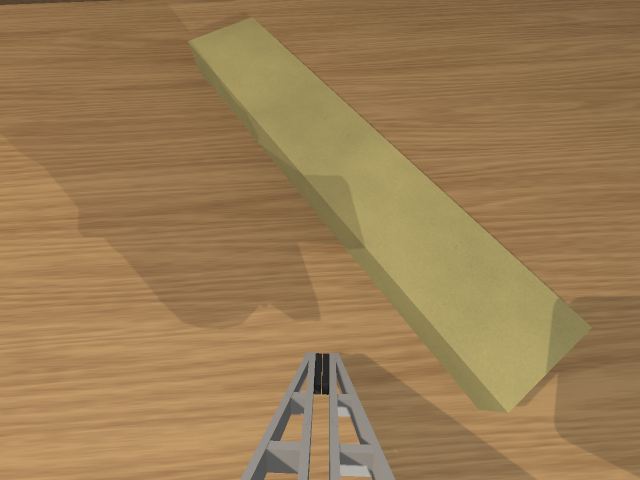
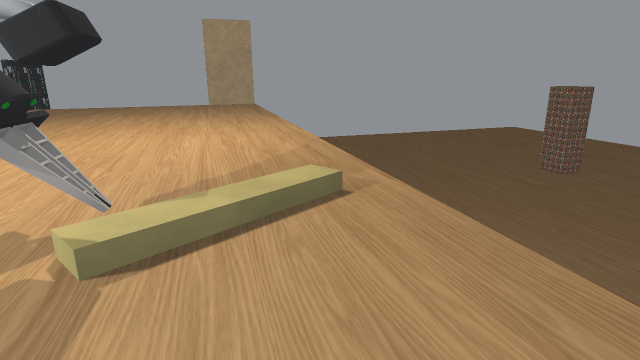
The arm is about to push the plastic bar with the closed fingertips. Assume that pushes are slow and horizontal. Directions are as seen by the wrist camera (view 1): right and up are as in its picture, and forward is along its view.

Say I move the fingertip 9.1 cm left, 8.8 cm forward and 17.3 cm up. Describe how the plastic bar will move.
It slides along with almost no turn.

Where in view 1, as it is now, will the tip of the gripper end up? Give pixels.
[179, 34]
